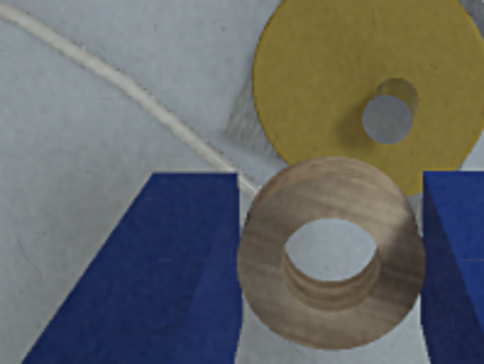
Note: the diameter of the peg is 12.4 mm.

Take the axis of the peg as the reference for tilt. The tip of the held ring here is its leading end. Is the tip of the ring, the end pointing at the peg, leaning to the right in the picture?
No
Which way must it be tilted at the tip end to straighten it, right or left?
right
